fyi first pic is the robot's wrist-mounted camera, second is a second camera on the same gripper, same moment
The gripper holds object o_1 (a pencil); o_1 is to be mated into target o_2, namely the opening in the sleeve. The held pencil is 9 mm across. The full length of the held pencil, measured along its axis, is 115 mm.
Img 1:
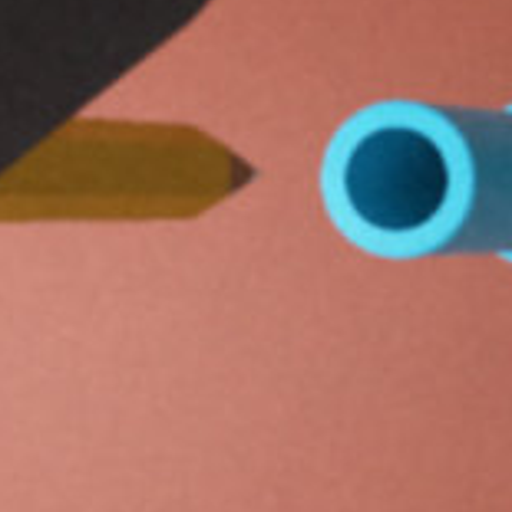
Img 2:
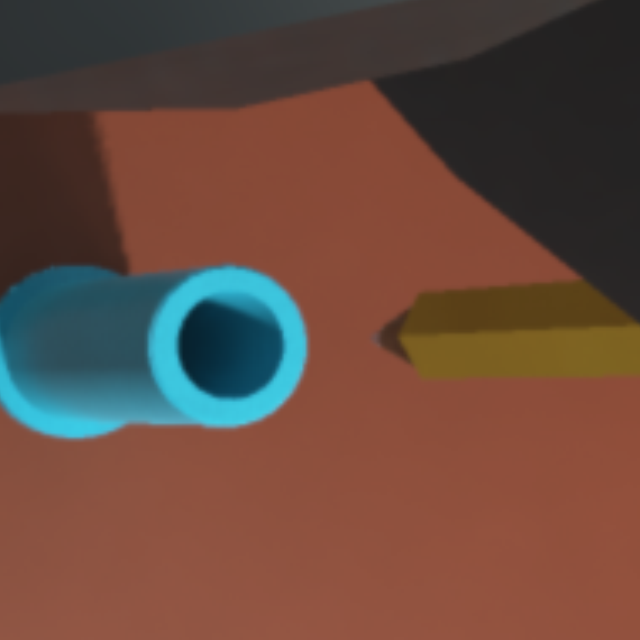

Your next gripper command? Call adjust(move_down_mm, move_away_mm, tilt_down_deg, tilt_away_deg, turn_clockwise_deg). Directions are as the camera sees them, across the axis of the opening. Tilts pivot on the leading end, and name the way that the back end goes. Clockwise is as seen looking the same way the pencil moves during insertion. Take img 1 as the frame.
adjust(0.1, 0.1, 0, 0, 0)
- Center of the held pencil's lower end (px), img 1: (256,173)
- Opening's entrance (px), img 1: (395,178)
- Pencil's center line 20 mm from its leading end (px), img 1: (140,170)
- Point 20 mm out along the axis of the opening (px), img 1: (304,176)
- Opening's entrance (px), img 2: (231,345)
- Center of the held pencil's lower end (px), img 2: (375,337)
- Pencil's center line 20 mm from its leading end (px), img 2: (496,332)
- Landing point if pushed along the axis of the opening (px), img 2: (230,343)
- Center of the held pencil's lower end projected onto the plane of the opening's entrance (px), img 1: (396,177)
